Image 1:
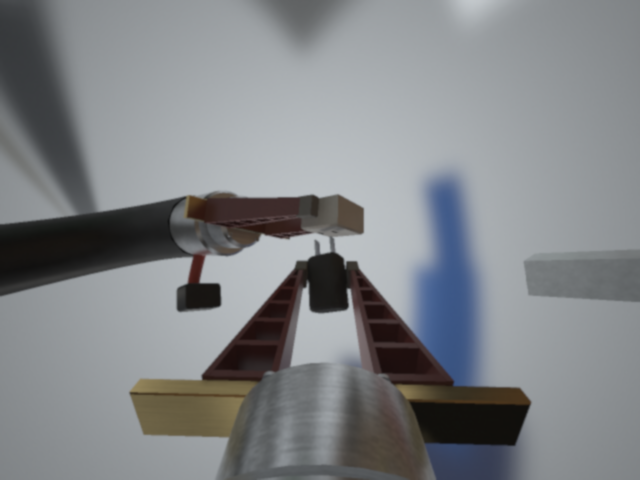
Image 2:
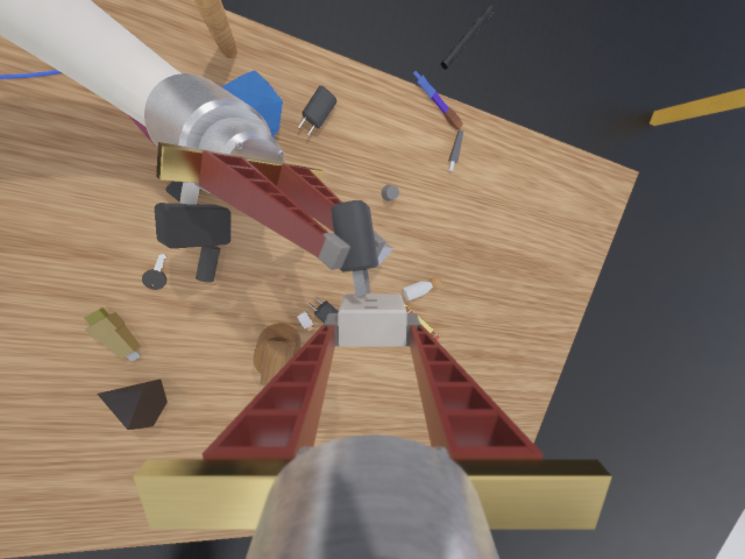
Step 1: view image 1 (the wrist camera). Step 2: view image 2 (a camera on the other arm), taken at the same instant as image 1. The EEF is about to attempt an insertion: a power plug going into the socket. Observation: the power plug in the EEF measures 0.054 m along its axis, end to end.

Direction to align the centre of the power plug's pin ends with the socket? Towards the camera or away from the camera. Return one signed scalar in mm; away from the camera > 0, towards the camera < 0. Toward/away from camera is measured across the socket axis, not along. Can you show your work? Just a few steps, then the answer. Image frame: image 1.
Image 1: tip at (324, 239), socket at (327, 232)
Image 2: tip at (363, 294), socket at (371, 303)
Let g be the gap along the axis, d the offset away from image 1's camera, and s the offset to the right in image 1
s ≈ -2.6 mm
In image 1 it looks 4.9 mm out along the axis: 0.98 g + 0.19 d = 4.9
In image 2 it looks -4.5 mm across the axis (right is positive): 0.81 d + 0.58 s = -4.5
Solving: g = 5.7 mm, d = -3.7 mm
Answer: 3.7

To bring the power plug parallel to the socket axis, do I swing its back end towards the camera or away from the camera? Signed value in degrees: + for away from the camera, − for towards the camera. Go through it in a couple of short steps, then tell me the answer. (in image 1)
If it were straight, the power plug would be seen about 81° from end-on
It's seen about 67° from end-on
Its back end leans 81 - 67 = 14° towards the camera, so its tip points away from the camera
Answer: 14

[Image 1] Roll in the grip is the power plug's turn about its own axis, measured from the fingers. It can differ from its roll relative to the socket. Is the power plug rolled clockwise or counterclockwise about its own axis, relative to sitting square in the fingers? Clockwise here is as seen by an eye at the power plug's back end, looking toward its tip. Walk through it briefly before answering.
Across its tip, its midline runs from (316, 241) to (332, 236)
Square in the fingers, that would run from (315, 239) to (333, 238)
So it's rolled about 25° counterclockwise
Answer: Counterclockwise

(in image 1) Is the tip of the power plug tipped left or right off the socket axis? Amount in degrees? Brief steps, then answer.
Tip at (324, 239)
50 mm back along its center line: (329, 305)
If it were straight, that would be at (322, 305)
The difference has a component of 6.7 px right
At about 1.4 px/mm, that's 6.7 / 1.4 = 4.8 mm
Its back end leans asin(4.8 / 50) = 6° that way, so its tip points left
Answer: Left, 6°

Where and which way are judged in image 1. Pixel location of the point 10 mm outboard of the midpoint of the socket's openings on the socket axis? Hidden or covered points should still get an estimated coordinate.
(327, 245)

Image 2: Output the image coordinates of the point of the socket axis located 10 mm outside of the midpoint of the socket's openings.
(371, 287)

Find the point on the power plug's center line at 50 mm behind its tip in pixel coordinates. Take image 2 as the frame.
(351, 212)

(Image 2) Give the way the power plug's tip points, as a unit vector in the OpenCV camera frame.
[0.14, 0.99, 0.02]

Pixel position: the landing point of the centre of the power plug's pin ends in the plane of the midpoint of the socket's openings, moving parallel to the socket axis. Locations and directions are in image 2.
(363, 303)

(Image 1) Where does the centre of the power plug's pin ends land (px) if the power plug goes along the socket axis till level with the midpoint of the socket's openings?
(324, 231)
